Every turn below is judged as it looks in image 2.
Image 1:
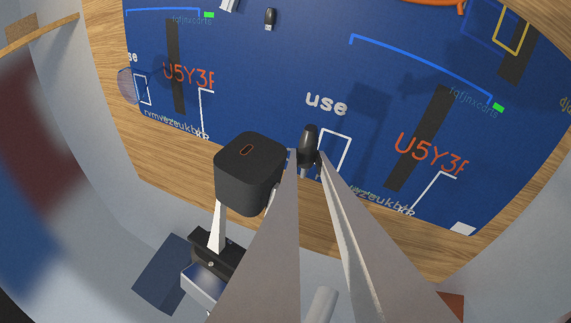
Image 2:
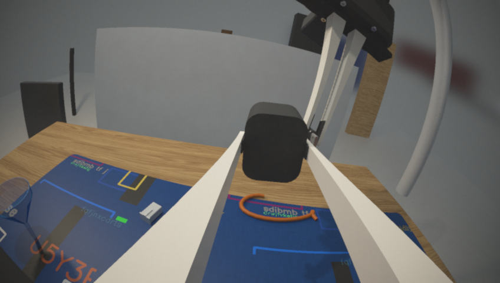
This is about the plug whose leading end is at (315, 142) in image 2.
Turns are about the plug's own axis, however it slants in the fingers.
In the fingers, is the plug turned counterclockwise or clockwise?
Counterclockwise
